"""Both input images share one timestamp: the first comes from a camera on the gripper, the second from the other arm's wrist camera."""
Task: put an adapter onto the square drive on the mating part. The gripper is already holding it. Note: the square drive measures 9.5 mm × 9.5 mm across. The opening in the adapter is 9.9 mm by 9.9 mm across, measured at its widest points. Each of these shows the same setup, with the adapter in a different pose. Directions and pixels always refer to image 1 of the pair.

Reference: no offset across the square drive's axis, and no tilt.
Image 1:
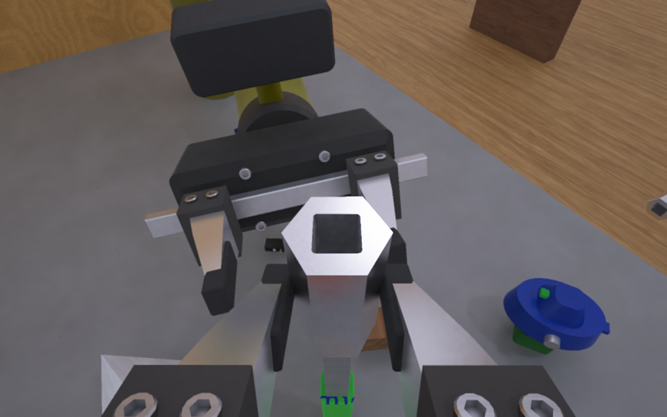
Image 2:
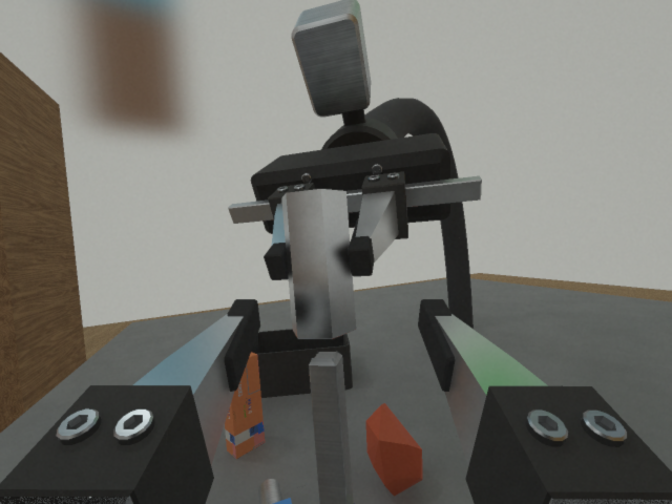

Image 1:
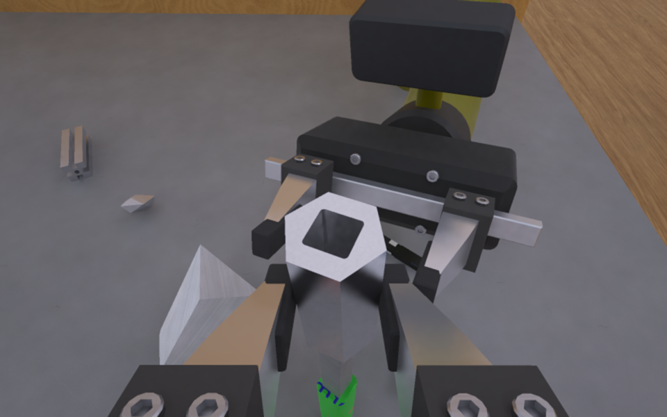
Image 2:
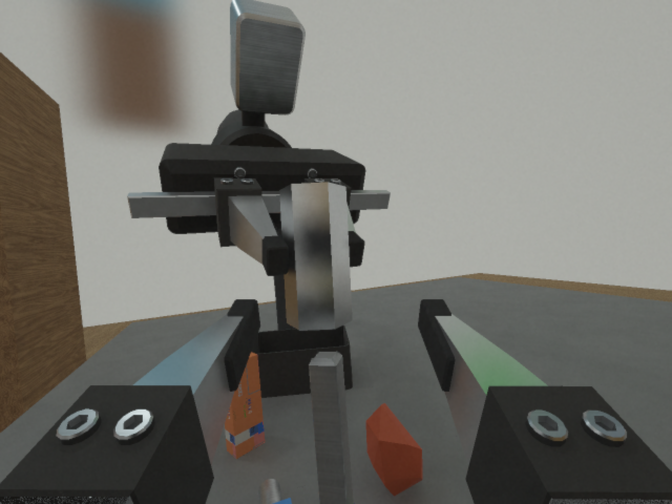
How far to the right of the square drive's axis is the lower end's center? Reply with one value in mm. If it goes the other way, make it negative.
1
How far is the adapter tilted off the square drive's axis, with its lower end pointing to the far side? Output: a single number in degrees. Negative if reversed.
0
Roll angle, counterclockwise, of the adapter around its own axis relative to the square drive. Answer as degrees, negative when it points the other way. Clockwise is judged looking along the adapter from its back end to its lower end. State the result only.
13
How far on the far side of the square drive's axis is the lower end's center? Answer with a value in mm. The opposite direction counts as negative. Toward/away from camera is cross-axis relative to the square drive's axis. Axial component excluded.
-2
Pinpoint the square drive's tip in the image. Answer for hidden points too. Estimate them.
(336, 332)
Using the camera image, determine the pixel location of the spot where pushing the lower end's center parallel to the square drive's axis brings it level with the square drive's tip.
(339, 338)
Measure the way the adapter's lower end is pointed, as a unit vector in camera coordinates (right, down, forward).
[0.04, 0.65, 0.76]

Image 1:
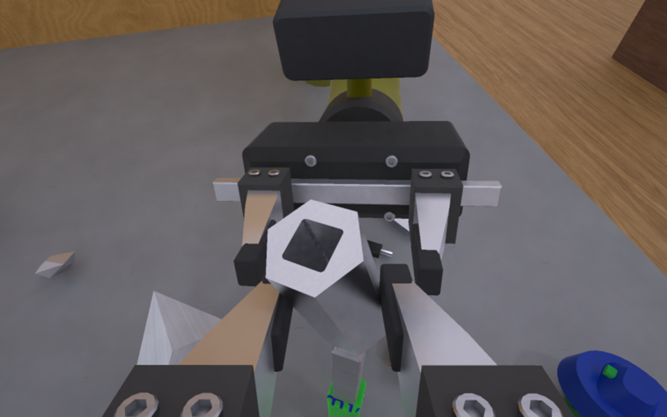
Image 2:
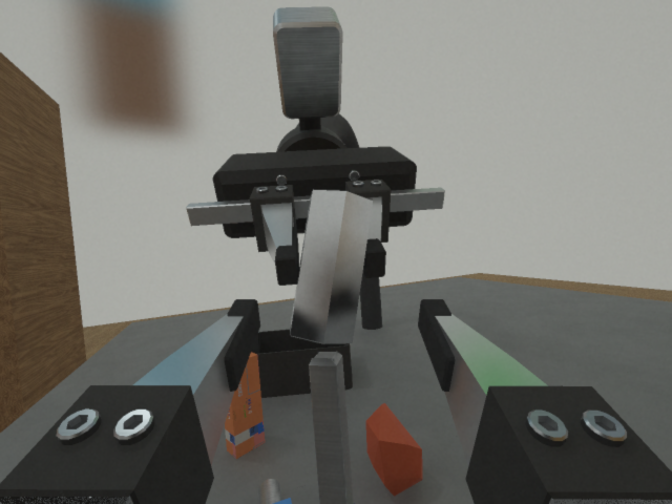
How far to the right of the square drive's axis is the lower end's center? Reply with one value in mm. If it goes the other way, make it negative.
1
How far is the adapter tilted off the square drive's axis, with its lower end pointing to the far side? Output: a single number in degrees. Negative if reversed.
7
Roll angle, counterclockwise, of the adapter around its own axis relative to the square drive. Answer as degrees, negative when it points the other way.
-8
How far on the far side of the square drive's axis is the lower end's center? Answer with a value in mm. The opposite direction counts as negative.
4
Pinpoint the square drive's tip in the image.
(350, 340)
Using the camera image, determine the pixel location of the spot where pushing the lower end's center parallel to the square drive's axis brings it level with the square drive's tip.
(354, 327)
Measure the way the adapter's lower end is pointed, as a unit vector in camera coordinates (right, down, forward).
[0.24, 0.56, 0.80]

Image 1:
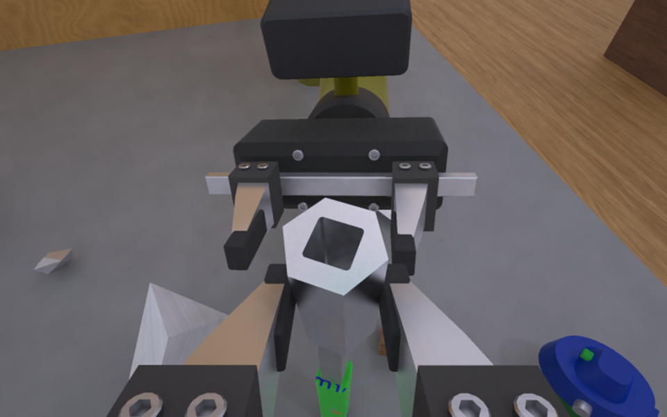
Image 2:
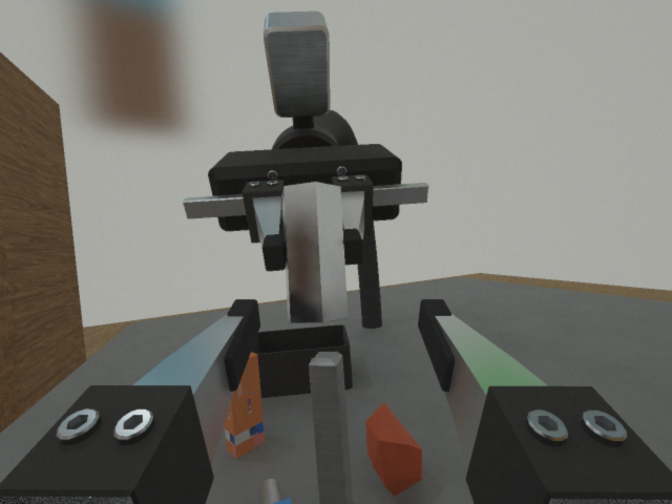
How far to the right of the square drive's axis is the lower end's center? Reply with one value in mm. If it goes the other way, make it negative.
2
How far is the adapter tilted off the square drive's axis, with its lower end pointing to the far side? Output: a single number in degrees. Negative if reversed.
5
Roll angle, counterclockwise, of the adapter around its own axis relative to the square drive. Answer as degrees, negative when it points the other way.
-3
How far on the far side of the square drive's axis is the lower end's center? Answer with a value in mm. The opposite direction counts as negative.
-4
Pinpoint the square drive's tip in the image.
(332, 319)
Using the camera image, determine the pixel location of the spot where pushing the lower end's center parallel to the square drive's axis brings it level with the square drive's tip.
(338, 332)
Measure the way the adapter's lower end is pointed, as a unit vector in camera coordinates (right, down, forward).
[0.03, 0.57, 0.82]

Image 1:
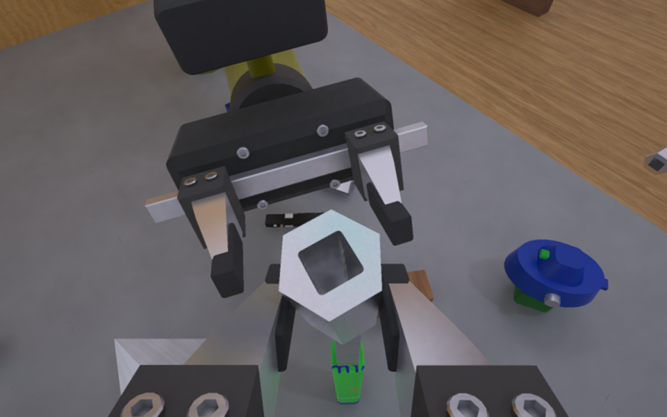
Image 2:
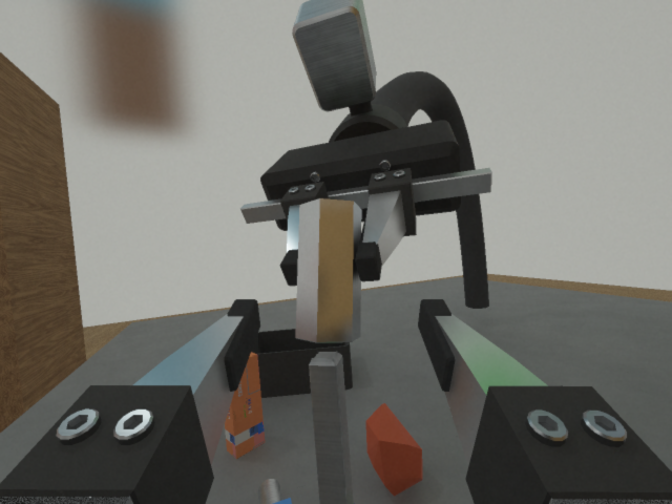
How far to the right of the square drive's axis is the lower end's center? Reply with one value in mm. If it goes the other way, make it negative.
-1
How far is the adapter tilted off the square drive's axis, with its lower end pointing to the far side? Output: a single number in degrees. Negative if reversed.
10
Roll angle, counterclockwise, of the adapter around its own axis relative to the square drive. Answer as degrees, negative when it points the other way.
26
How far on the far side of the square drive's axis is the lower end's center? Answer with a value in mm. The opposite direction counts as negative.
-1
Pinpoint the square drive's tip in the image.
(347, 309)
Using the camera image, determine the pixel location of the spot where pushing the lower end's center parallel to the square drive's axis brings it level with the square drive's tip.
(343, 312)
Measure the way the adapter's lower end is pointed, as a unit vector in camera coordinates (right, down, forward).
[0.08, 0.43, 0.90]

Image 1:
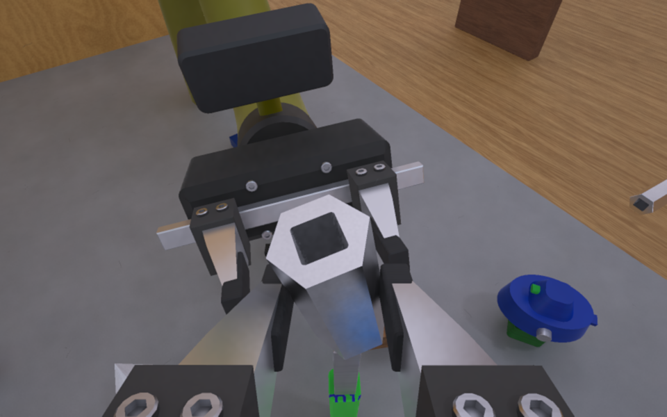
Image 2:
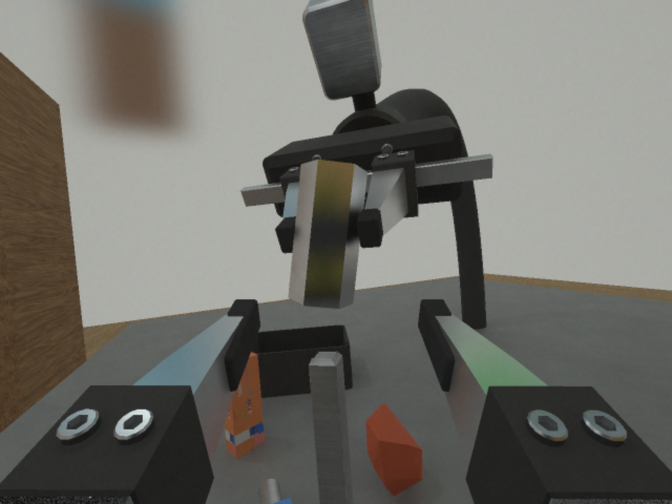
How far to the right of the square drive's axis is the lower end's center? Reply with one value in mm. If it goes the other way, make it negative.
1
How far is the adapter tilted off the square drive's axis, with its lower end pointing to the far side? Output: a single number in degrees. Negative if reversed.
3
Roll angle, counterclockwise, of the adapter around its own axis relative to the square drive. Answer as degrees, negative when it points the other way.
17
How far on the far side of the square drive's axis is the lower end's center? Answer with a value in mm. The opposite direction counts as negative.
-2
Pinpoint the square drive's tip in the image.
(346, 336)
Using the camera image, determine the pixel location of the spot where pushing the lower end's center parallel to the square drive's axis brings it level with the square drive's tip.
(350, 343)
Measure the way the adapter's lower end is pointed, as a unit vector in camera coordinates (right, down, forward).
[0.18, 0.61, 0.77]
